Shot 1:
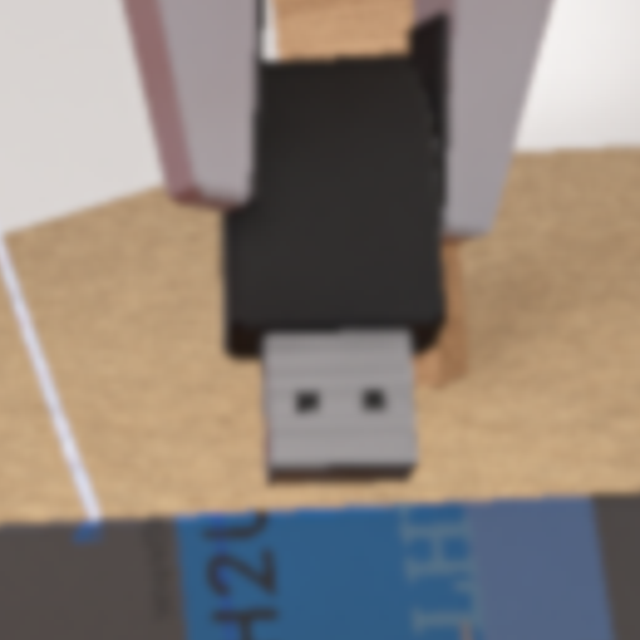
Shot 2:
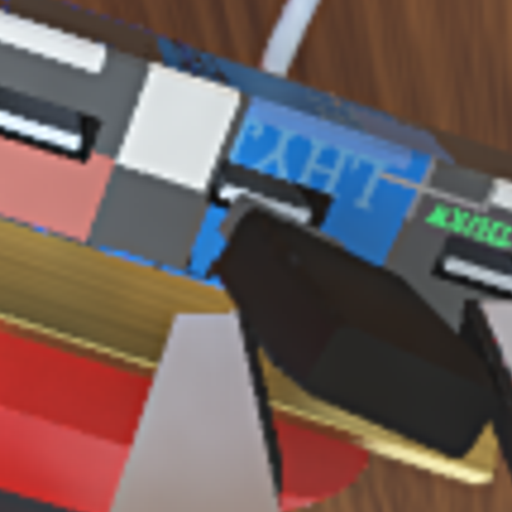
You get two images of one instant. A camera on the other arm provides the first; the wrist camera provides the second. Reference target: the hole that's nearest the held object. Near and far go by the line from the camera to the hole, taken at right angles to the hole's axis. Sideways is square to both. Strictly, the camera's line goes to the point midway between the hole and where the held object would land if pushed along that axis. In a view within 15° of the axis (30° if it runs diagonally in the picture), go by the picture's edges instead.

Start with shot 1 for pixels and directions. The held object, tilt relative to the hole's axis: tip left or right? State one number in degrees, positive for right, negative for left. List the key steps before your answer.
Tip at (340, 476)
30 mm back along its center line: (322, 155)
If it were straight, that would be at (301, 144)
The difference has a component of 20.2 px right
At about 11.85 px/mm, that's 20.2 / 11.85 = 1.7 mm
Its rear end leans asin(1.7 / 30) = 3° that way, so its tip points left
So: -3
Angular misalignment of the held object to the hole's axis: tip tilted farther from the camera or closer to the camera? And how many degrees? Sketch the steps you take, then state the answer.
Tip at (340, 476)
30 mm back along its center line: (322, 155)
If it were straight, that would be at (301, 144)
The difference has a component of 13.3 px farther from the camera
At about 5.49 px/mm, that's 13.3 / 5.49 = 2.4 mm
Its rear end leans asin(2.4 / 30) = 5° that way, so its tip points closer to the camera
So: Closer, 5 degrees
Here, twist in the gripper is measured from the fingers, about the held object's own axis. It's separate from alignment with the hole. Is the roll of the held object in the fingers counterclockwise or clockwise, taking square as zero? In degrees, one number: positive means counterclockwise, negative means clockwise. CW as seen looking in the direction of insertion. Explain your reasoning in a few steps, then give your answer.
Across its tip, its midline runs from (266, 478) to (415, 474)
Square in the fingers, that would run from (279, 465) to (400, 486)
So it's rolled about 29° clockwise
So: -29
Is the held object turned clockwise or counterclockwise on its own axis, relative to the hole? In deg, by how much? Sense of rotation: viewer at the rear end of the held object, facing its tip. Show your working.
Across its tip, its midline runs from (266, 478) to (415, 474)
Matched to the hole, that would run from (268, 474) to (412, 478)
So it's rolled about 8° clockwise
So: Clockwise, 8 degrees
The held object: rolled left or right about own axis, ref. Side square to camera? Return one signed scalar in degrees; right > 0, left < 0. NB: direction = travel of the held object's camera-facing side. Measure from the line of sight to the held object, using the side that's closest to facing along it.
8
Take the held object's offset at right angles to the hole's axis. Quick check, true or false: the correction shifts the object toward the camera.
False
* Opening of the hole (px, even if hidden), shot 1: (330, 538)
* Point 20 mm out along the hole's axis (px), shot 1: (304, 312)
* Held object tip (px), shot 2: (278, 234)
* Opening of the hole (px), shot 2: (270, 199)
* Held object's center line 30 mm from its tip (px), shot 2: (370, 353)
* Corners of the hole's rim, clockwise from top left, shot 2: (222, 158), (335, 195), (316, 238), (205, 202)
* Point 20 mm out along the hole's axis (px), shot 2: (303, 272)
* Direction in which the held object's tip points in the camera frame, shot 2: [-0.10, -0.38, 0.92]
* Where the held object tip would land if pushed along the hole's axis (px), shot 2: (270, 218)
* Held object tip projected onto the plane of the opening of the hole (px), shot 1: (347, 532)
